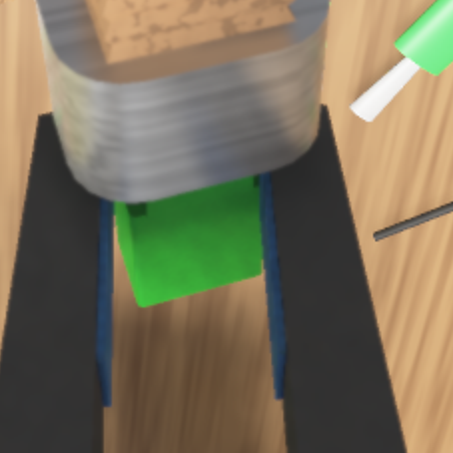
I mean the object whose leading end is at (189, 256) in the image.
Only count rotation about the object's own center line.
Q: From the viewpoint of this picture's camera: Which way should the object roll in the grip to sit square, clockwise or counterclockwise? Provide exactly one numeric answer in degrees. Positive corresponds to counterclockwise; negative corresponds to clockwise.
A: -15
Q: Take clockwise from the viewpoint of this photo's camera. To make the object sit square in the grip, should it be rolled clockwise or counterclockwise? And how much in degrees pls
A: clockwise, 15°
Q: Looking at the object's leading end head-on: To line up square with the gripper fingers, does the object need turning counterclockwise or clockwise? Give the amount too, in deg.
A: counterclockwise, 15°
